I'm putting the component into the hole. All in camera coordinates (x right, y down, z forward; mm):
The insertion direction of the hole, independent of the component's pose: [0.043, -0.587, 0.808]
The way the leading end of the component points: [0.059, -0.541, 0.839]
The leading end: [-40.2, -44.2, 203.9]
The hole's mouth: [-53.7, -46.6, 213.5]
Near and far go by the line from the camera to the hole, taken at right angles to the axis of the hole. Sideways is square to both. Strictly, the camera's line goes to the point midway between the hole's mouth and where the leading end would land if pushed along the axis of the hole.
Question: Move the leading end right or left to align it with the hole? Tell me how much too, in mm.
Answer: left, 9.7 mm
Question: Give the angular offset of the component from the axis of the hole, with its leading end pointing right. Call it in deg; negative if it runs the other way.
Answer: 3
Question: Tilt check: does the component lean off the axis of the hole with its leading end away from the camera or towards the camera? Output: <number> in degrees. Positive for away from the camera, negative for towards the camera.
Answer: 2
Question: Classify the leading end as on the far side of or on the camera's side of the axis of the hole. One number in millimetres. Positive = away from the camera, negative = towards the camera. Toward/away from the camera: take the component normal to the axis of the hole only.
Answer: -10.6
